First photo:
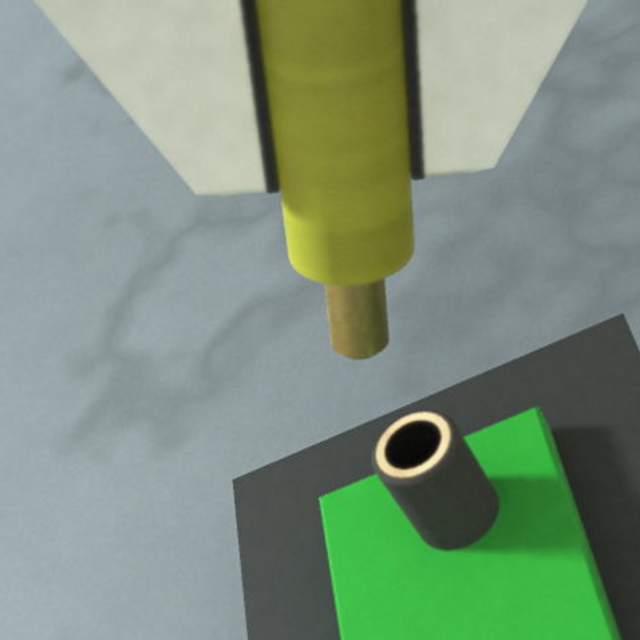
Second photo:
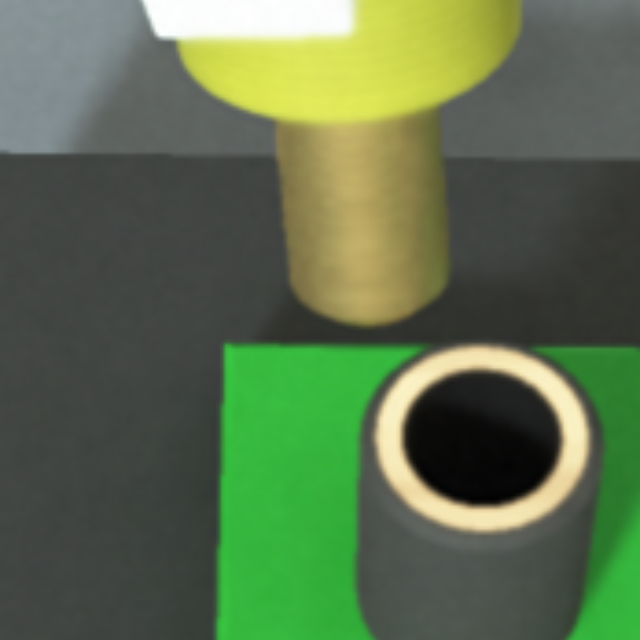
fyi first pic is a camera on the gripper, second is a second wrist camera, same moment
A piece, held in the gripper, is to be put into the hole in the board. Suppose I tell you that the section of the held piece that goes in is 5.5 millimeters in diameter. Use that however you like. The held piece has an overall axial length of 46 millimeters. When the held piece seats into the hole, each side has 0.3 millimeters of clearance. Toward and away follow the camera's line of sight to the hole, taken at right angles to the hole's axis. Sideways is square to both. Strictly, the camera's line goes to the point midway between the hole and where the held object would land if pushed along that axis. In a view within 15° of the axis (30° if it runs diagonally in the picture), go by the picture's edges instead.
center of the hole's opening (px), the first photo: (412, 444)
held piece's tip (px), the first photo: (360, 347)
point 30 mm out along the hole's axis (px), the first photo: (271, 229)
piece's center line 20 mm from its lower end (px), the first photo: (343, 160)
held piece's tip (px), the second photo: (372, 291)
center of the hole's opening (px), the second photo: (482, 437)
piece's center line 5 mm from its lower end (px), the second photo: (361, 173)
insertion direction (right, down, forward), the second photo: [-0.02, 0.49, 0.87]
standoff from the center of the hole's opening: 10.5 mm
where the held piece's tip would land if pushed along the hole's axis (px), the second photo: (367, 440)
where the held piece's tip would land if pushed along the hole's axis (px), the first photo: (404, 414)

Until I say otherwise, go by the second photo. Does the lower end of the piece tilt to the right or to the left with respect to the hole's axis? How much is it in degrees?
6 degrees right

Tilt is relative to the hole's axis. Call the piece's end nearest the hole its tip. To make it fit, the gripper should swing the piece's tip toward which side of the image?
Left

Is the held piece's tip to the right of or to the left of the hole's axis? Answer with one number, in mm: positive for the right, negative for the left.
-4.2

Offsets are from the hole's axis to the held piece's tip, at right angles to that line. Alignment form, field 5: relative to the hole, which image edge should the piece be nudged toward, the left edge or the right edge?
Right edge

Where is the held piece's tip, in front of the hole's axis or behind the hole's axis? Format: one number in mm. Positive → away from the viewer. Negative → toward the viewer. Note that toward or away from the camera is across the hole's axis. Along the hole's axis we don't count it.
-0.4

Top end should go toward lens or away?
toward

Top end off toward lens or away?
away
